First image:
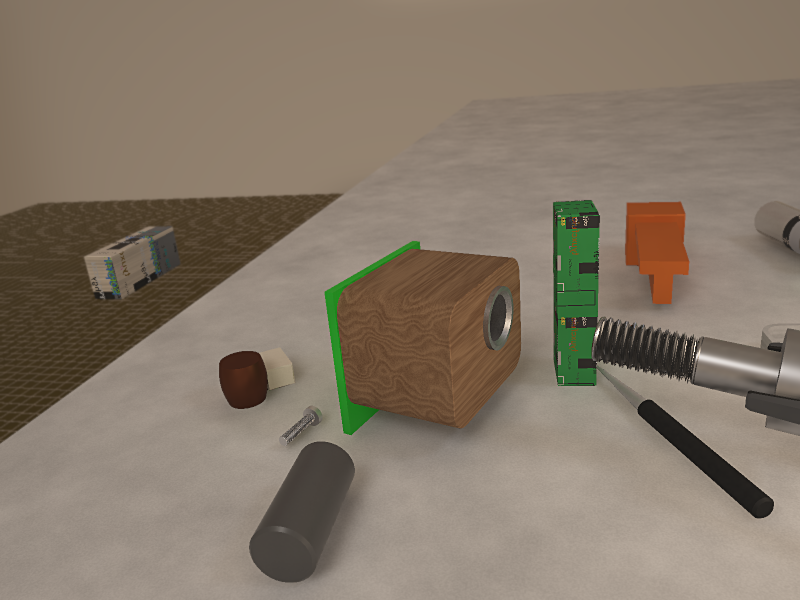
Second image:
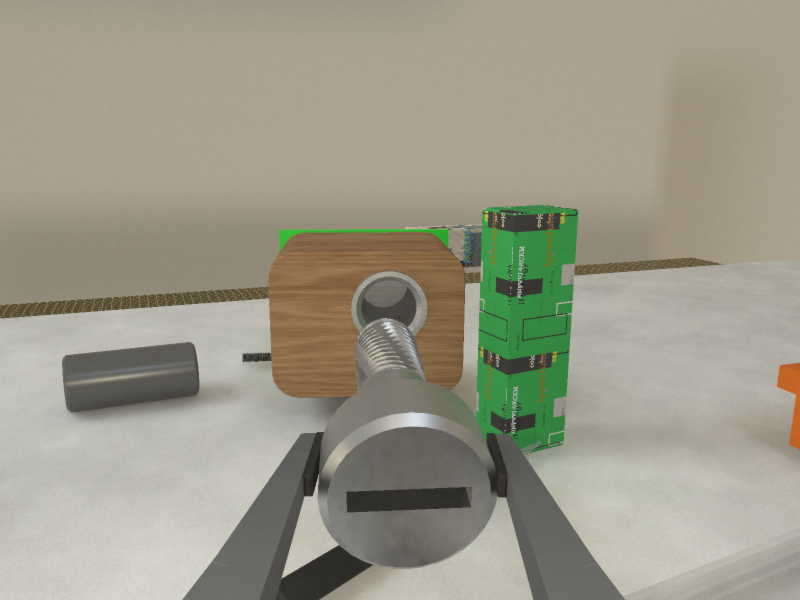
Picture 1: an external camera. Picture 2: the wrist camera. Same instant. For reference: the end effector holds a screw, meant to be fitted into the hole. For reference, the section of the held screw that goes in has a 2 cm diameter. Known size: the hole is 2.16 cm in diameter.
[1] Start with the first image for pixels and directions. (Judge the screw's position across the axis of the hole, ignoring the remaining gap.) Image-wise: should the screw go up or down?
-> Up

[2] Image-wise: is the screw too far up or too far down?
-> Too far down

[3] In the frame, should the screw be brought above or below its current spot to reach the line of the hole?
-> Above

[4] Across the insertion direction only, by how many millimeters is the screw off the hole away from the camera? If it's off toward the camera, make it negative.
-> -3 mm

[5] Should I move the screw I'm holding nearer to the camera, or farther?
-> I should move it farther.

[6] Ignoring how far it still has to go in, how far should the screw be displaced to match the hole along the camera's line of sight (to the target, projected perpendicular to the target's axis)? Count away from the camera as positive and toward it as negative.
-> +3 mm

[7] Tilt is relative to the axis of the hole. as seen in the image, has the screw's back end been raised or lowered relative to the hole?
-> it's been lowered.

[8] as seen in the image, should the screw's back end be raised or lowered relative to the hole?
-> it should be raised.

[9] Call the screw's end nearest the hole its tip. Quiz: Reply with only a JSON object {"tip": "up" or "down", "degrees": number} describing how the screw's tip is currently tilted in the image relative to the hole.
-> {"tip": "up", "degrees": 4.4}

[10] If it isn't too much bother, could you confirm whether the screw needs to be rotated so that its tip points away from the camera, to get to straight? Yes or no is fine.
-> Yes

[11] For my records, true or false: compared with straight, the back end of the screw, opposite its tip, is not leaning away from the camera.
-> False
